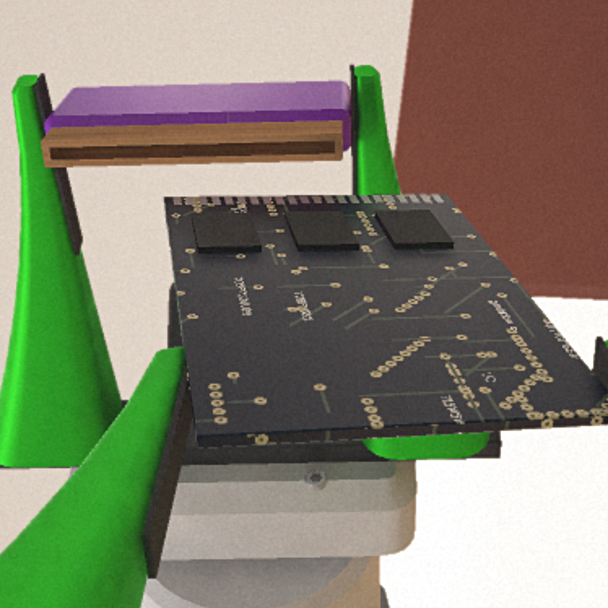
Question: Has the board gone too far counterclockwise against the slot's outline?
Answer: No
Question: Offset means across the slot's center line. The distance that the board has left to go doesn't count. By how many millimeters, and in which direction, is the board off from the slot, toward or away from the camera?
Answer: 2 mm away from the camera
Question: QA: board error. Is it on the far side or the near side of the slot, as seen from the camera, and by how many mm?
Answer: Far side, 2 mm
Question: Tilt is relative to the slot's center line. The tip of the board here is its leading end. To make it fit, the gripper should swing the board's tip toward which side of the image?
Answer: Right
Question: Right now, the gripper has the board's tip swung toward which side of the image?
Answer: Left
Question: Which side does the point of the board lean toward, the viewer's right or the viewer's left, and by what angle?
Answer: The viewer's left, 11°
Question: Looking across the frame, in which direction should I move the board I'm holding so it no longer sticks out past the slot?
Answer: To the left.
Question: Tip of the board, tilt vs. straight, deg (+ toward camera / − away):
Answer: -3°
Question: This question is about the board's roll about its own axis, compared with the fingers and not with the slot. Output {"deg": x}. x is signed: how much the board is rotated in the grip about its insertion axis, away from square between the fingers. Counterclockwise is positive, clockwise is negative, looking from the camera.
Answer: {"deg": -5}
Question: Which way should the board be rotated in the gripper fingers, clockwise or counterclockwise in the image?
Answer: Counterclockwise
